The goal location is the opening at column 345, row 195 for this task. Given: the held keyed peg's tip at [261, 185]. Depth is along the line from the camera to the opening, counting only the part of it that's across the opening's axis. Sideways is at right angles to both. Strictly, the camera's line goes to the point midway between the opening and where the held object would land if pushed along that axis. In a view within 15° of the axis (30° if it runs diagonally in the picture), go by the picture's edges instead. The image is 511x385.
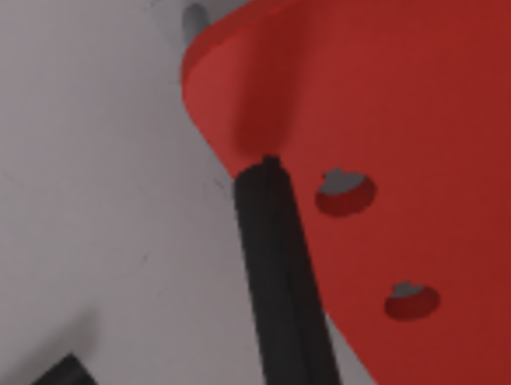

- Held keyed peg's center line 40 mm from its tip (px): [295, 348]
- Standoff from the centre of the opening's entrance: 8 mm
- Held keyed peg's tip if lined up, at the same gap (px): [354, 222]
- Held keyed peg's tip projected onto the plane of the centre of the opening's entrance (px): [256, 159]
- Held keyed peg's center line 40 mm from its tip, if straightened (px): [295, 348]
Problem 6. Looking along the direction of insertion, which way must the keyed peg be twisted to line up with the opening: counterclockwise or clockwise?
counterclockwise
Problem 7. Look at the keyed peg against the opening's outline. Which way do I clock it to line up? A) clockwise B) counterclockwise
B
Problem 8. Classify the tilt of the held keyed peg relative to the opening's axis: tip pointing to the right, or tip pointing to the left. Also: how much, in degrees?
0°
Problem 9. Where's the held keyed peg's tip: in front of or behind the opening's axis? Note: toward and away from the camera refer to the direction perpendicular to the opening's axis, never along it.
In front
